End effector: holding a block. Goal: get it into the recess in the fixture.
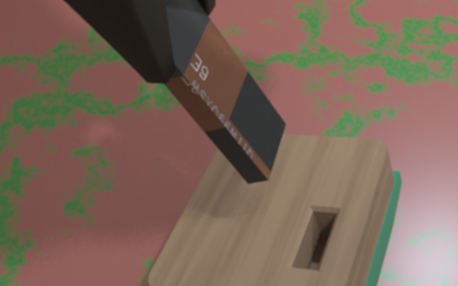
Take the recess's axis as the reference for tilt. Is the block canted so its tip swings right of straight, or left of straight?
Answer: Right

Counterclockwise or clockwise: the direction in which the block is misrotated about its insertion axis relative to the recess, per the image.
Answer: counterclockwise

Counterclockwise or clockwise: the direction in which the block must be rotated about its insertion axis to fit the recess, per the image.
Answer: clockwise

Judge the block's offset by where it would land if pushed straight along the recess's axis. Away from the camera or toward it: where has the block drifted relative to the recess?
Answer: Away from it

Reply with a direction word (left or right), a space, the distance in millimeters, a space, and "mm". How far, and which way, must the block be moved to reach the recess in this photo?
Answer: right 5.4 mm

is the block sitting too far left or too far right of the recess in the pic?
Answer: too far left
